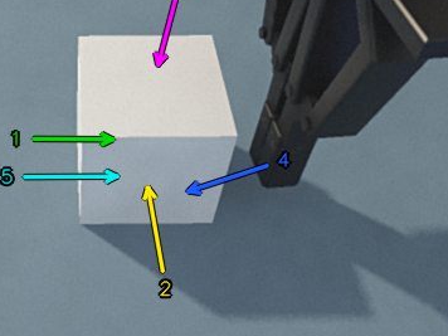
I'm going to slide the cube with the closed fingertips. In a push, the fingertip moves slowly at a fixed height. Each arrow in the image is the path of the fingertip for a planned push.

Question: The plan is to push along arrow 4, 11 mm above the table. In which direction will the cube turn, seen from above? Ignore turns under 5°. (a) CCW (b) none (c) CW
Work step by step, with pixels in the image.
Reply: The push goes from (267, 165) to (188, 191).
In the image, it goes mostly left.
The center of mass is at (145, 129). Projected to the push's height, it's at (142, 153).
The push's line passes below the center of mass.
Pushing left, below the center of mass, turns it clockwise.
Answer: c
